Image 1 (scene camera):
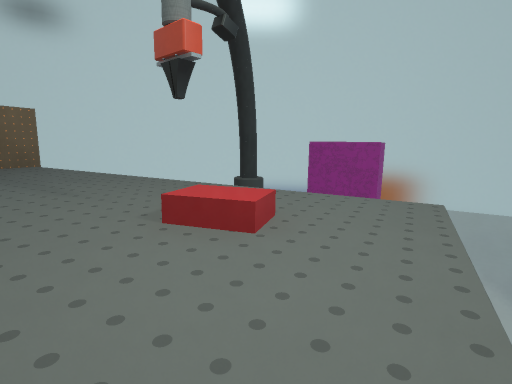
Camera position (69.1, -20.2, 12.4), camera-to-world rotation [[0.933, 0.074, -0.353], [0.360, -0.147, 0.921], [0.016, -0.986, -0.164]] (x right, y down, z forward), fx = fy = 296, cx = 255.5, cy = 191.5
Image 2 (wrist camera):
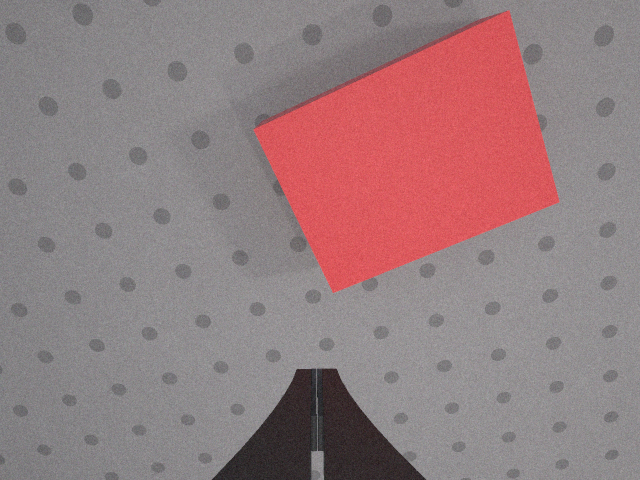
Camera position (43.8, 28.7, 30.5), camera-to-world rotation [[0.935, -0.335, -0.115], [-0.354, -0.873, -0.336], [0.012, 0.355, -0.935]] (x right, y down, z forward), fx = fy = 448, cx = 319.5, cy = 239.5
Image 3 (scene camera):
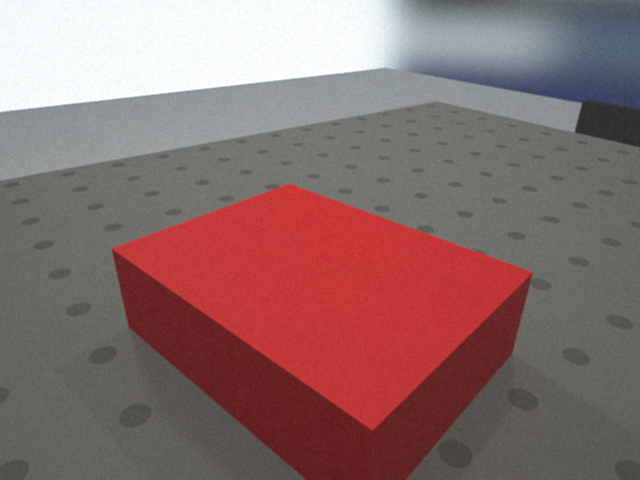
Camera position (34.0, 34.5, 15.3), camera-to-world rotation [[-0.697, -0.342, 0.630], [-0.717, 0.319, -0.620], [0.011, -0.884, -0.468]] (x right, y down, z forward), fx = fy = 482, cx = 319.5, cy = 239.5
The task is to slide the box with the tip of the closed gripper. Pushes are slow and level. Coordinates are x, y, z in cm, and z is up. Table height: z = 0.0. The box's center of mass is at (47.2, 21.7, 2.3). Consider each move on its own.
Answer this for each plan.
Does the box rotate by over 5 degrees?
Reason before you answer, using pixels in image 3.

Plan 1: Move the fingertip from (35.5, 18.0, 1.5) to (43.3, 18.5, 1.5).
Center of mass: (314, 301)
Path: (611, 414) to (424, 322)
Looking along the push, its line passes 3.0 cm right of the center of mass.
Pushing on the right turns it counterclockwise.
Answer: Yes.

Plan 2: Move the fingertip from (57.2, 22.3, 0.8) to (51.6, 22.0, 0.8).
Center of mass: (314, 301)
Path: (193, 255) to (255, 291)
The line of the push goes through the center of mass.
That leaves almost no lever to turn it.
Answer: No.

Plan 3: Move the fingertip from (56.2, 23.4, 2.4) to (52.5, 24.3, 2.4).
Center of mass: (314, 301)
Path: (182, 244) to (205, 276)
Looking along the push, its line passes 3.7 cm right of the center of mass.
Pushing on the right turns it counterclockwise.
Answer: Yes.

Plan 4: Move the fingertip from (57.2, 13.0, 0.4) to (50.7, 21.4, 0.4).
Center of mass: (314, 301)
Path: (307, 216) to (275, 300)
Looking along the push, its line passes 2.5 cm right of the center of mass.
Pushing on the right turns it counterclockwise.
Answer: Yes.
